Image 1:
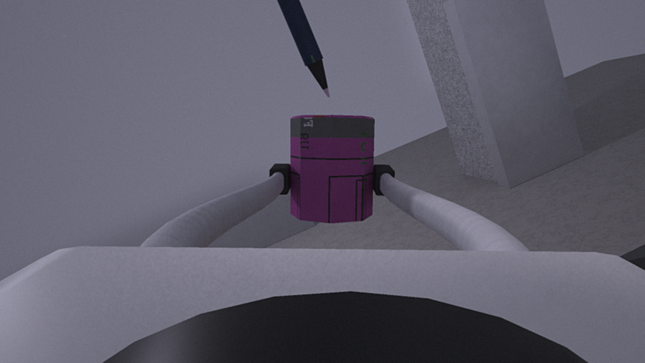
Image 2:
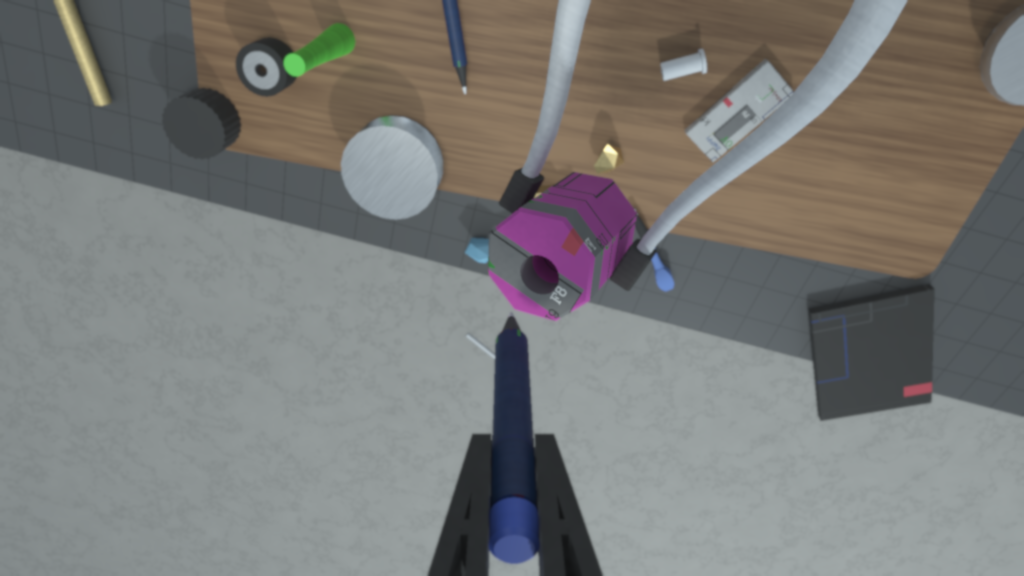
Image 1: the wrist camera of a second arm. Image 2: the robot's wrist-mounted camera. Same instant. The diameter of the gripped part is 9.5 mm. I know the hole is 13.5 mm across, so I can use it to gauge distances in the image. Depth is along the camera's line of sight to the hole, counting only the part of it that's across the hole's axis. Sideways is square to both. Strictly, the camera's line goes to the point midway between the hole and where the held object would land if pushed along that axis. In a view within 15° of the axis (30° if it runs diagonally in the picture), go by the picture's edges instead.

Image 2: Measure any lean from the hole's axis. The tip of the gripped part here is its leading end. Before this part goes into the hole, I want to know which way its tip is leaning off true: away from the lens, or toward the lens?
Away from the lens

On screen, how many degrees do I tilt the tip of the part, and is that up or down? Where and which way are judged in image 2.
20°, down

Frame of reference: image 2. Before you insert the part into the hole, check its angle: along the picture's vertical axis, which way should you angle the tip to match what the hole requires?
Down

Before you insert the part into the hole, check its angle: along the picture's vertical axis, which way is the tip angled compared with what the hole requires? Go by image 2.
Up

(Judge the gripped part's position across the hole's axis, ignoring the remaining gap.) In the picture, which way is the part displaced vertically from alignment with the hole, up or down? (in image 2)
Down

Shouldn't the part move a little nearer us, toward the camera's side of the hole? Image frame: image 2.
Yes

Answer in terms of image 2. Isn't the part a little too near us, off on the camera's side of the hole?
No
